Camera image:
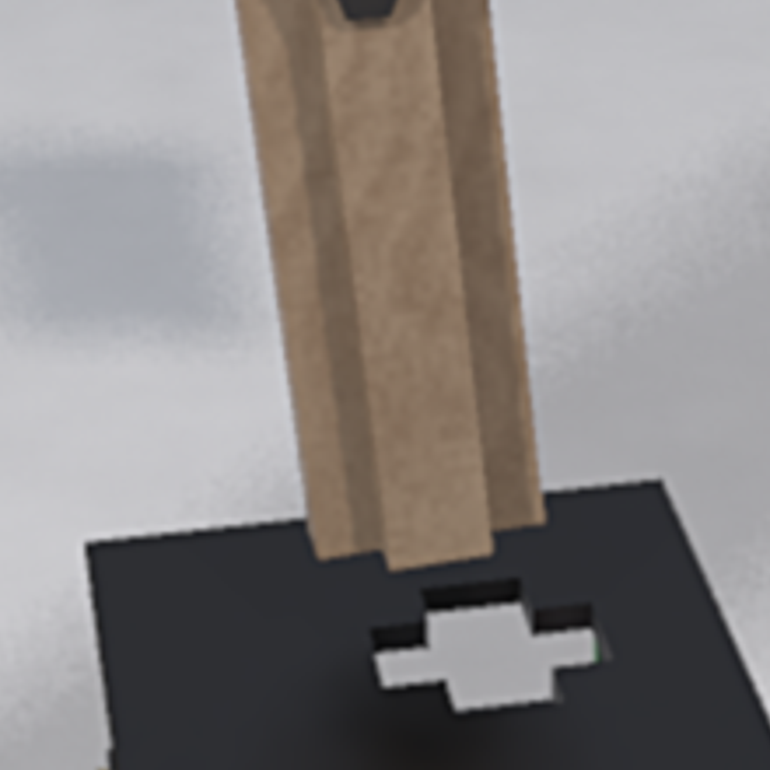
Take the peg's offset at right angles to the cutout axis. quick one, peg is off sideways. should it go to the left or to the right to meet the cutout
to the right
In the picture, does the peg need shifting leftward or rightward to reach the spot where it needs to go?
It needs shifting rightward.
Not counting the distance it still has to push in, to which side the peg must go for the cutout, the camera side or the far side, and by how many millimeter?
To the camera side, 2.7 mm.
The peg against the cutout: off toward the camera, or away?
away
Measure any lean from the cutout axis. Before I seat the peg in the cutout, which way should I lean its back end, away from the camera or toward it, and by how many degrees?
Toward the camera, by 12 degrees.
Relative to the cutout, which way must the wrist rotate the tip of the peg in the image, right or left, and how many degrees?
Left, 5 degrees
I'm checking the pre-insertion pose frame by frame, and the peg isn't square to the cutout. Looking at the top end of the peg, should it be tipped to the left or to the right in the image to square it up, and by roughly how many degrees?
To the right, about 5°
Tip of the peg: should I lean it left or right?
Left.
